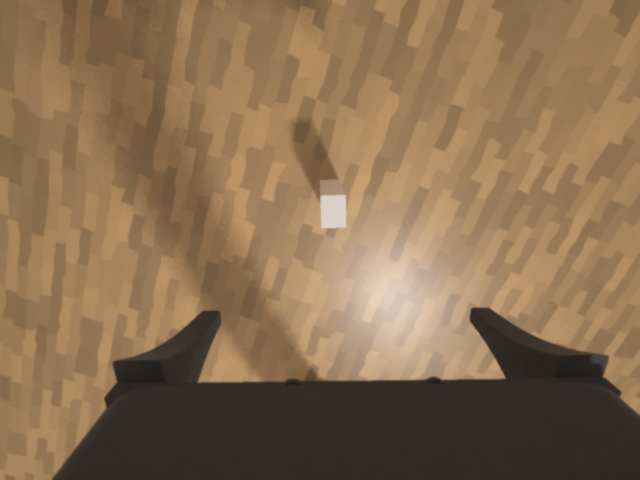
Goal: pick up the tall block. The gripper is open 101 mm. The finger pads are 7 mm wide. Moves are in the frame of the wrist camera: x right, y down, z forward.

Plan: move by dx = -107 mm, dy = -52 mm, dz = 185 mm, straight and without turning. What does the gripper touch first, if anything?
Nothing
